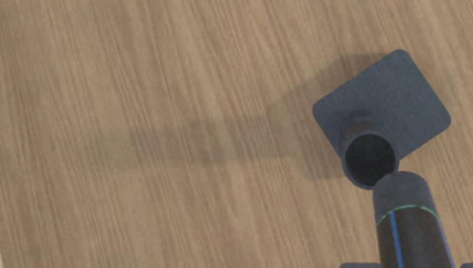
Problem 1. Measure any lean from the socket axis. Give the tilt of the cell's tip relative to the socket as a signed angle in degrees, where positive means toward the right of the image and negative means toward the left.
-1.6°
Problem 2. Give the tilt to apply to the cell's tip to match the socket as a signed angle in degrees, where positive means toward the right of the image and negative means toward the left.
+1.6°
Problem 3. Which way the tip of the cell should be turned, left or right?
It should be turned to the right.
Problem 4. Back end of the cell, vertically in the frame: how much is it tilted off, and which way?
26.3°, down
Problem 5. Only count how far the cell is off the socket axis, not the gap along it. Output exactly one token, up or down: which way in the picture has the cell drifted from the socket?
down
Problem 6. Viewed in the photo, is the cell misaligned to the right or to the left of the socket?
Right
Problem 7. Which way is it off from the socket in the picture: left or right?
Right
